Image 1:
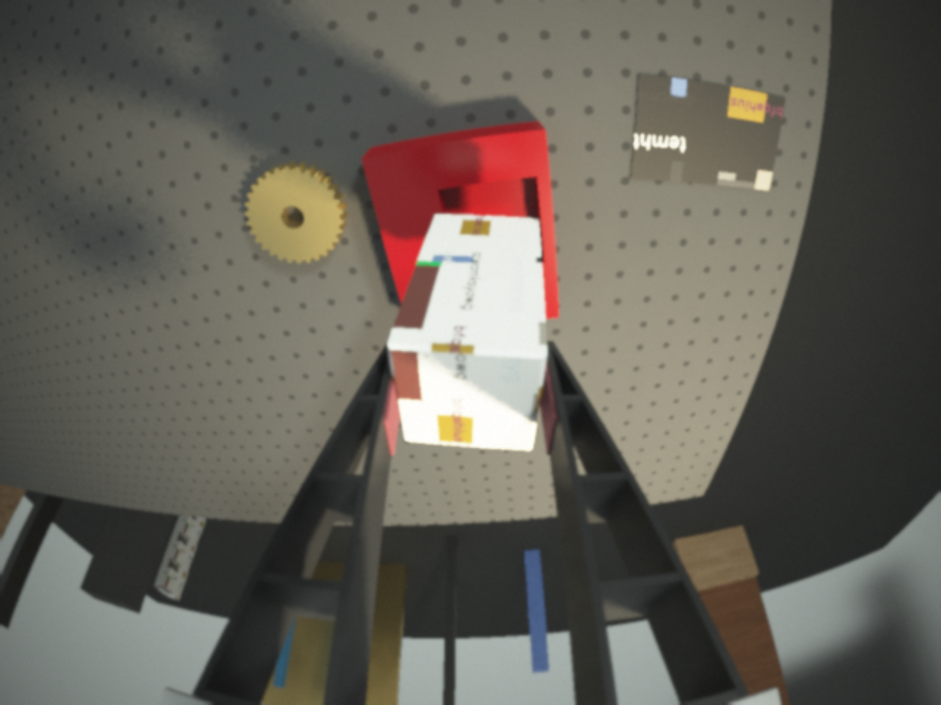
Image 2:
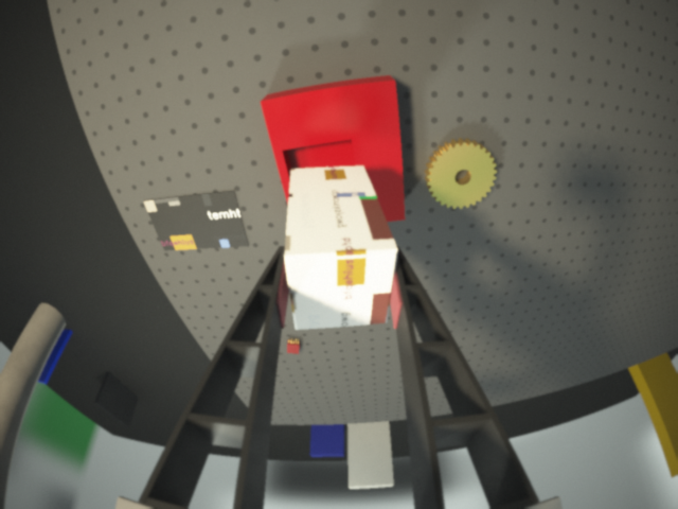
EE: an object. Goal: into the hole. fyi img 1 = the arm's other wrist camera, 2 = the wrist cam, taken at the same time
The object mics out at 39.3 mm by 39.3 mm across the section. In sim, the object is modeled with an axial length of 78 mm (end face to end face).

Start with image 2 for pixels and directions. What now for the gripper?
Tilt the object's tail end 5 deg left and 3 deg away from the camera, pivoting on its tip. Turn it 9 deg counterclockwise, as seen from its tail end. Move the object 0.4 cm left. Then guide it straight in.
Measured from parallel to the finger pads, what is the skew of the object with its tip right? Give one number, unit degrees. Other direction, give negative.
-5
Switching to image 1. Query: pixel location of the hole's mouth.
[493, 226]
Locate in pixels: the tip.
[485, 259]
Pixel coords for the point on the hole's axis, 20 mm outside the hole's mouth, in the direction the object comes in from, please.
[495, 245]
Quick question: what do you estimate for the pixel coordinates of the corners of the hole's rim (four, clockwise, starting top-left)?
[437, 189], [537, 176], [544, 262], [454, 273]
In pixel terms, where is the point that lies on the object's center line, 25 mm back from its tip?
[481, 293]
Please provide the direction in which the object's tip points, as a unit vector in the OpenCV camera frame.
[0.09, -0.67, 0.74]
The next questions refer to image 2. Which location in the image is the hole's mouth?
[322, 175]
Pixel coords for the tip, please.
[328, 198]
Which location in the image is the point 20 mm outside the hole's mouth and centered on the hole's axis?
[321, 190]
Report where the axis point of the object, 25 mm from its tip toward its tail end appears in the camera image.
[331, 221]
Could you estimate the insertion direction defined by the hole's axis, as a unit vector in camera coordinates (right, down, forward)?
[0.00, -0.64, 0.77]
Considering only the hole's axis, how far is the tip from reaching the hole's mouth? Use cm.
3.1 cm
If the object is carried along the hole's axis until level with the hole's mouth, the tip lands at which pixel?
[329, 174]
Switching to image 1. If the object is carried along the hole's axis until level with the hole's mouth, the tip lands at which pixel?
[483, 228]
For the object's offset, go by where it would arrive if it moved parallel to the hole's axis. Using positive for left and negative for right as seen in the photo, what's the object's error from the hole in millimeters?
+5 mm
